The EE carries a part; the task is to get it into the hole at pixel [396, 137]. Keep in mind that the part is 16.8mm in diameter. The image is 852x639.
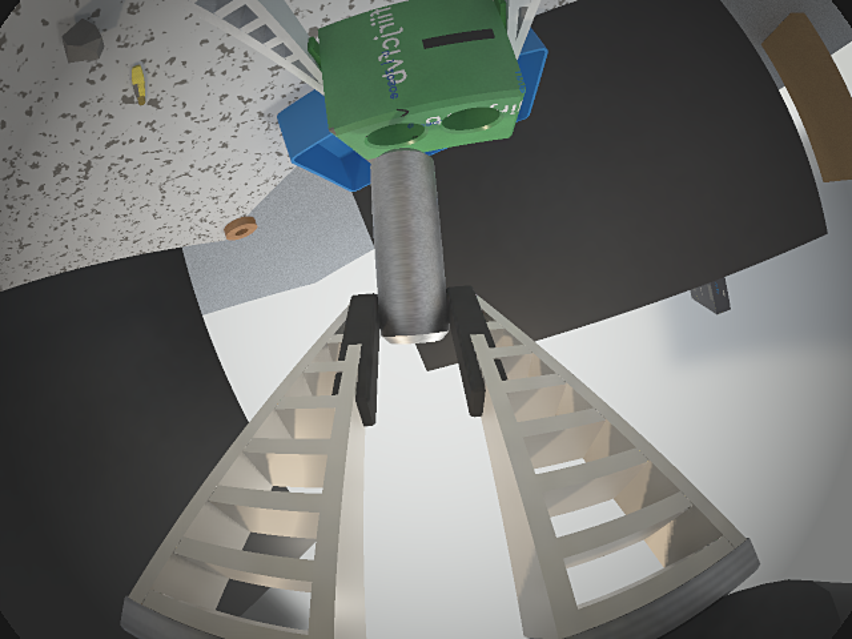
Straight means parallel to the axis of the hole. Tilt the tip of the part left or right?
Left
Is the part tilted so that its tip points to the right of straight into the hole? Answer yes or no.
yes
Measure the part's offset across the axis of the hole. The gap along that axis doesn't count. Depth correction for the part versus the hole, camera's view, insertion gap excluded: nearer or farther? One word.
farther
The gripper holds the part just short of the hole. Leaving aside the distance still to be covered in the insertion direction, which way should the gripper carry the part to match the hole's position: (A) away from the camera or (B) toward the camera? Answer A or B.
A
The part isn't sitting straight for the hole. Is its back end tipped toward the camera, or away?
Toward
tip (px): (401, 159)
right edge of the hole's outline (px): (425, 132)
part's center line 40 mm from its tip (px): (413, 308)
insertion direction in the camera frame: [-0.18, -0.97, -0.18]
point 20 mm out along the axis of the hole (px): (407, 198)
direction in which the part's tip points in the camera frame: [-0.08, -1.00, -0.02]
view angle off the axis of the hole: 67 degrees
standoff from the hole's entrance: 0.0107 m
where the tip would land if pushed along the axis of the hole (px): (395, 124)
